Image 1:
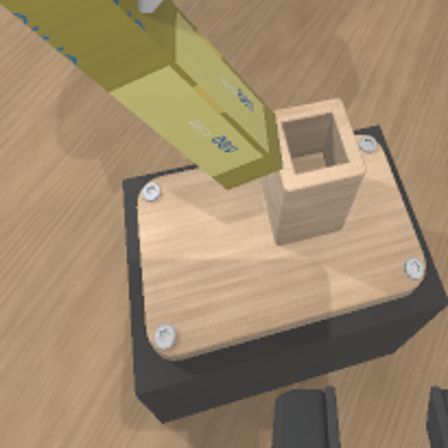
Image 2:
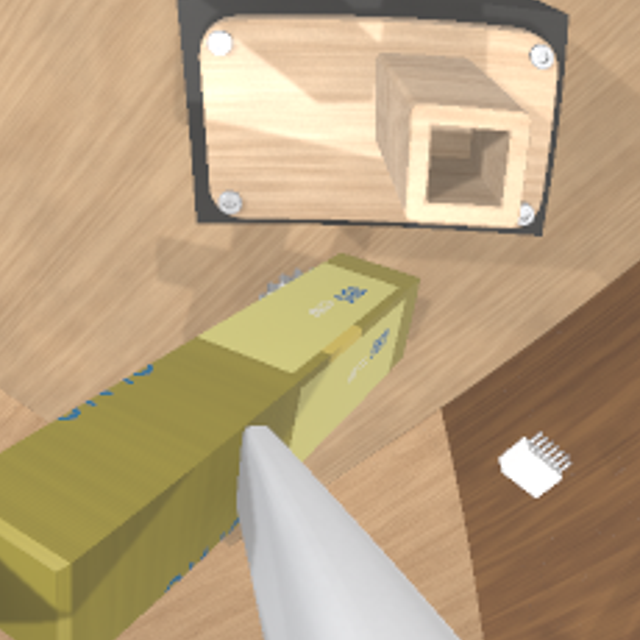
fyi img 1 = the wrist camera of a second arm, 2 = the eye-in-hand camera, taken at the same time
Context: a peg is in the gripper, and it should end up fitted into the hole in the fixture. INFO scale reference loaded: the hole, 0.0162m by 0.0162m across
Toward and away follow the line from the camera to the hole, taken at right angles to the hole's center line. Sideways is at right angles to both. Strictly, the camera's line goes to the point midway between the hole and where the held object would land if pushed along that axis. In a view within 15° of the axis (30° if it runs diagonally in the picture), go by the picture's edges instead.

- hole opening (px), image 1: [315, 141]
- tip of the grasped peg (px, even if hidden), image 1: [254, 152]
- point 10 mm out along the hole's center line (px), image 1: [318, 125]
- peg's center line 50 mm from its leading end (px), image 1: [125, 30]
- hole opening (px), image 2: [469, 168]
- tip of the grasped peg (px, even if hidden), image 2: [374, 303]
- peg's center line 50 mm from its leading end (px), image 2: [214, 429]
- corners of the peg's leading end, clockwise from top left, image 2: [346, 257], [416, 280], [400, 349], [334, 325]
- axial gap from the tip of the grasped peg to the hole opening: 32 mm
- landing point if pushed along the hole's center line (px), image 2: [356, 223]
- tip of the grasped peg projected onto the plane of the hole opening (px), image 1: [250, 202]

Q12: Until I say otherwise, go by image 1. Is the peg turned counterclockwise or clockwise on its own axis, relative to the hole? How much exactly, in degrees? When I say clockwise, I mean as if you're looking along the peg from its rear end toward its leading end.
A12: clockwise, 5 degrees

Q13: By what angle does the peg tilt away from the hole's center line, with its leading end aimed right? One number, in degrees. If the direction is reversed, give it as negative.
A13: 30

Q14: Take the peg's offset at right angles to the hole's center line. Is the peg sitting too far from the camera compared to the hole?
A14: No

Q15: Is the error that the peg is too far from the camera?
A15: No

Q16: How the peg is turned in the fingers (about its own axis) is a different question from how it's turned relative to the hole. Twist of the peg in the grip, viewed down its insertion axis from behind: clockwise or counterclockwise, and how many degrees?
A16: Clockwise 6°

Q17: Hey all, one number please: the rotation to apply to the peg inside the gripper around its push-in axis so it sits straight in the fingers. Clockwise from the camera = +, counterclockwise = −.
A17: -6°

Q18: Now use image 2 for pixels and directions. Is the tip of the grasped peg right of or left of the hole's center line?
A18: left

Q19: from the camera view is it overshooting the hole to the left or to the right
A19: to the left
